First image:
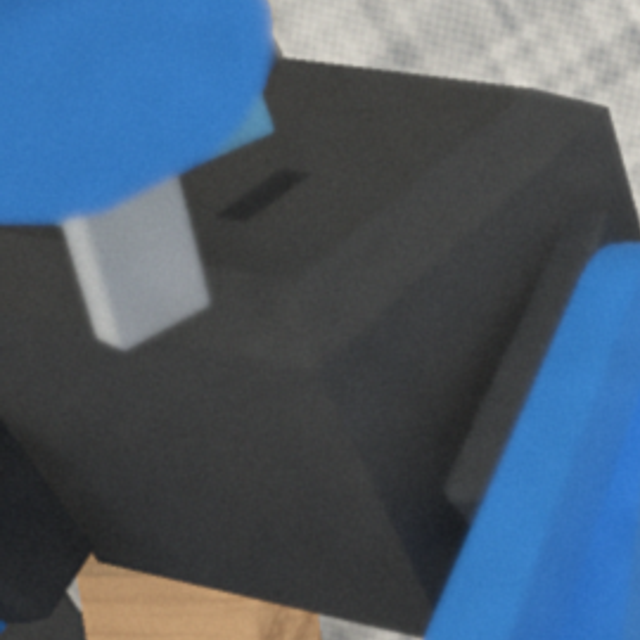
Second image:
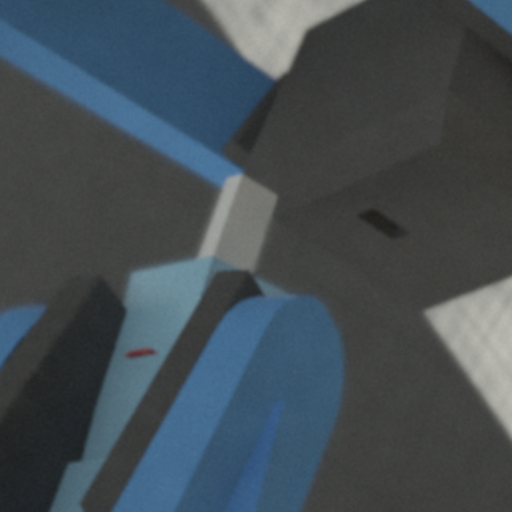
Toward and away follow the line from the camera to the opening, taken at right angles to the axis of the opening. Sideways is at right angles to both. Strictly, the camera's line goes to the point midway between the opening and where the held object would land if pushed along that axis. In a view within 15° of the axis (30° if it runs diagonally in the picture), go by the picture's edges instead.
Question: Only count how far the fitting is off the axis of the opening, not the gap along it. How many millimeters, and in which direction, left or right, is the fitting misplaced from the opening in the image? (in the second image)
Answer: 9.8 mm, left

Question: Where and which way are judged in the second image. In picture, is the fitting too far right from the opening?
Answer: No

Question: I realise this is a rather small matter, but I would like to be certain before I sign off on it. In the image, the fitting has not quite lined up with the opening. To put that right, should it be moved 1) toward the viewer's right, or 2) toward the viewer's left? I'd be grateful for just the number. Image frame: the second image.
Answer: 1

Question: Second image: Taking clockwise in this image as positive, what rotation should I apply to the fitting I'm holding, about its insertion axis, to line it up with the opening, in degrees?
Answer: -8°

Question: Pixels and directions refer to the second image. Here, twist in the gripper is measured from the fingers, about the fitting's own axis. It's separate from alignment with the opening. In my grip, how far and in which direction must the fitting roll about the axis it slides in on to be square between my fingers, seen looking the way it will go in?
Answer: 17° clockwise

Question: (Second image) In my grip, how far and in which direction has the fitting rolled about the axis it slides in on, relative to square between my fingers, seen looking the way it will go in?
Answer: 17° counterclockwise

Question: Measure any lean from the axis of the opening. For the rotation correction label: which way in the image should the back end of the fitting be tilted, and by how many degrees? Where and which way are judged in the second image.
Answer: Left, 3°

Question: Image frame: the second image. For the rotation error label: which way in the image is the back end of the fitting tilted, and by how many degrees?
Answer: Right, 3°

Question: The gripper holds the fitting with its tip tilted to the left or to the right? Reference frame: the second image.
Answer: The tip is tilted to the left.

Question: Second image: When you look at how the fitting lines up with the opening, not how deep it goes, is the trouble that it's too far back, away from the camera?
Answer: No

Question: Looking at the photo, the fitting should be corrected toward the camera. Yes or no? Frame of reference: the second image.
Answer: No

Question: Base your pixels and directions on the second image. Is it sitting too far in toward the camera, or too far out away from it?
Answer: Too far in toward the camera

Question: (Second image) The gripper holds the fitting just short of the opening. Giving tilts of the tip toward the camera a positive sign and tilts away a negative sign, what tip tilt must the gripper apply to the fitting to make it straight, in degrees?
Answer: -9°

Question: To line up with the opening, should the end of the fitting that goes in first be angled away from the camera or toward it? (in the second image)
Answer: away

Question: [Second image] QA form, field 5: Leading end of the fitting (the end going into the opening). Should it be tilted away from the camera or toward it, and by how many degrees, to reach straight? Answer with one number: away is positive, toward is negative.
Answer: 9°
